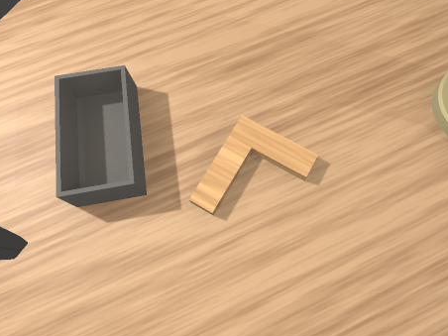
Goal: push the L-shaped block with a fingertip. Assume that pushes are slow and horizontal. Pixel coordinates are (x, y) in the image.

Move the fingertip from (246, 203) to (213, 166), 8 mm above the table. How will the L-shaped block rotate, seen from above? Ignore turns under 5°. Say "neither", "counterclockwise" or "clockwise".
clockwise
